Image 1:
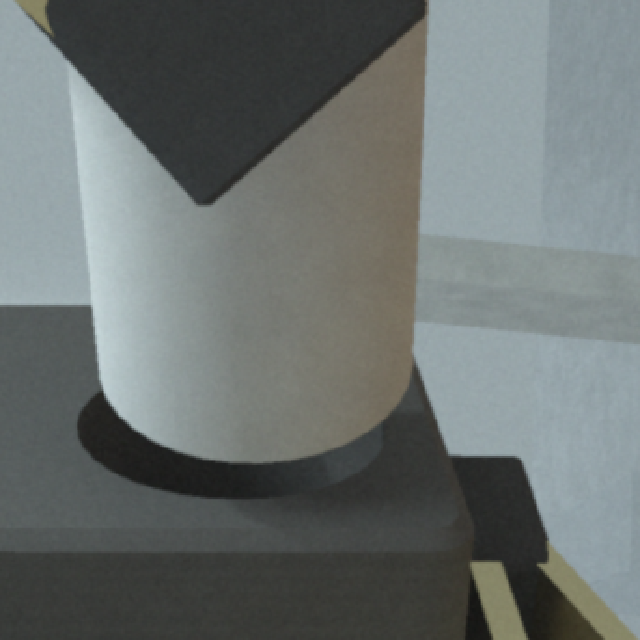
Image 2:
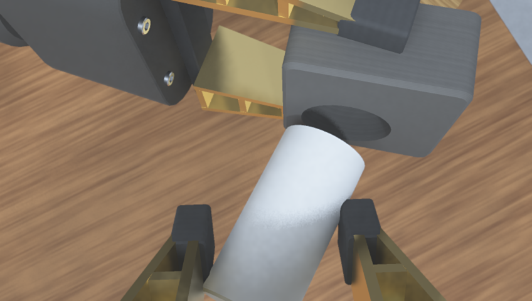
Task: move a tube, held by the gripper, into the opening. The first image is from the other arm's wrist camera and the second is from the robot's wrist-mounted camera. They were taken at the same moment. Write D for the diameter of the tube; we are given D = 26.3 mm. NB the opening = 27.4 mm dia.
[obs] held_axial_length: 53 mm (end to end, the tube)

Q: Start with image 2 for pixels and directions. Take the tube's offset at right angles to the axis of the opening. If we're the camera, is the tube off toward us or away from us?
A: away from us

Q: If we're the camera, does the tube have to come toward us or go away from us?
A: toward us

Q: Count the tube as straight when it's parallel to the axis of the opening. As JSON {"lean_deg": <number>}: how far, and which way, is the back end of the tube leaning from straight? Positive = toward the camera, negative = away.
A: {"lean_deg": 4}

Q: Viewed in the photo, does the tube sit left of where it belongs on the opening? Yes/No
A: Yes

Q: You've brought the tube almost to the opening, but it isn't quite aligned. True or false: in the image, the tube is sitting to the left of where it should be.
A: True

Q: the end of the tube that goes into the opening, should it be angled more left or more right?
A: left
